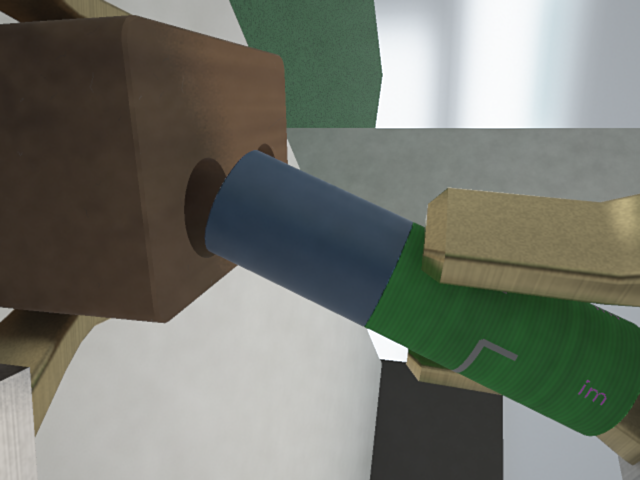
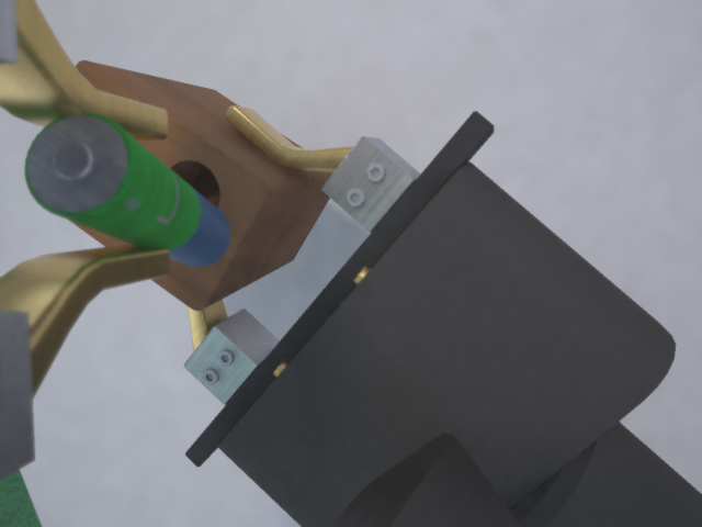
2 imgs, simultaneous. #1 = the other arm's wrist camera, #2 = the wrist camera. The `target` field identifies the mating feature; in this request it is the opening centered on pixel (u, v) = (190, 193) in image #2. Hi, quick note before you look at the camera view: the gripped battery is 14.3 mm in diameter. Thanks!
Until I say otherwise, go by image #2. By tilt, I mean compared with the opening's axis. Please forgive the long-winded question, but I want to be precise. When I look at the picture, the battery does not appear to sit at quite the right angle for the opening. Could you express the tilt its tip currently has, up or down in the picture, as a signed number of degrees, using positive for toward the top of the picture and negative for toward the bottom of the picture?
-17°

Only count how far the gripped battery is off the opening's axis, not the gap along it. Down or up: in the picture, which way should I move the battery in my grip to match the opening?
up

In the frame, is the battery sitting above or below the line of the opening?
Below

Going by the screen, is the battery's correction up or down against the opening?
The correction is up on the screen.

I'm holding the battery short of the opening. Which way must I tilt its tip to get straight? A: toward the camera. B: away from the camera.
A

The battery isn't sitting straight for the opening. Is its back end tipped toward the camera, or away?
Toward

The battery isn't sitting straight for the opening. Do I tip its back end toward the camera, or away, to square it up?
Away

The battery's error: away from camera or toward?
Toward the camera.

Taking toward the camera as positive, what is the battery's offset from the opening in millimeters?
5.1 mm

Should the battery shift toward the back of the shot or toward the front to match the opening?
Toward the back
